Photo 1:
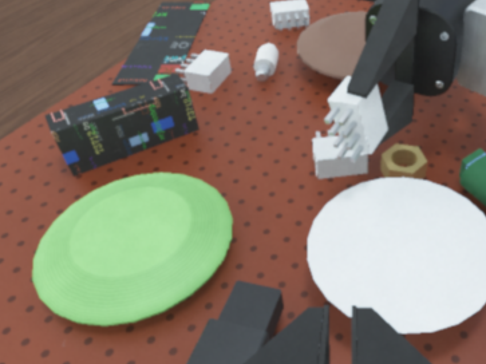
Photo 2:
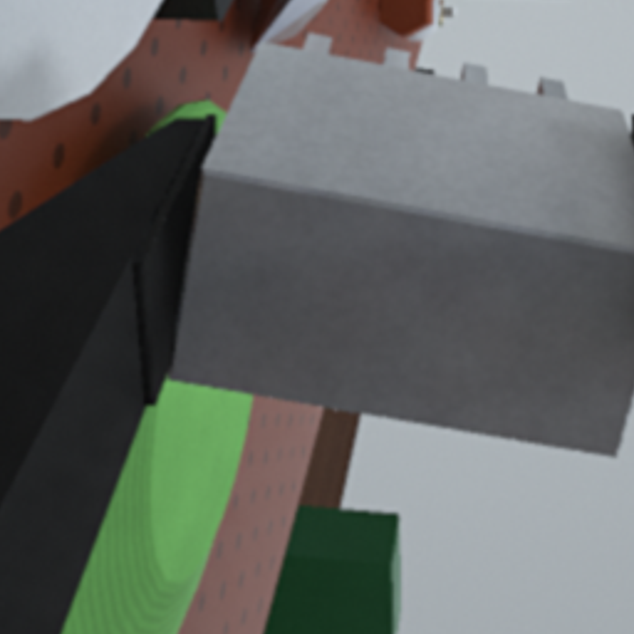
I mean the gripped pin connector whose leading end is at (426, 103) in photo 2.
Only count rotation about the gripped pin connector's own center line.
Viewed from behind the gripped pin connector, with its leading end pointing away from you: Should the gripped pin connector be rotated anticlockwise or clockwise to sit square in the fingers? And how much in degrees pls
Anticlockwise, 12 deg
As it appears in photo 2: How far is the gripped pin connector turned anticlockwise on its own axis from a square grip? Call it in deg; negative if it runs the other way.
-12
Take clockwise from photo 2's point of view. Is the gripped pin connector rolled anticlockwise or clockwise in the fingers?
Clockwise
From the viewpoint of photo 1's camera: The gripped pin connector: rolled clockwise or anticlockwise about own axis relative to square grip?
Anticlockwise
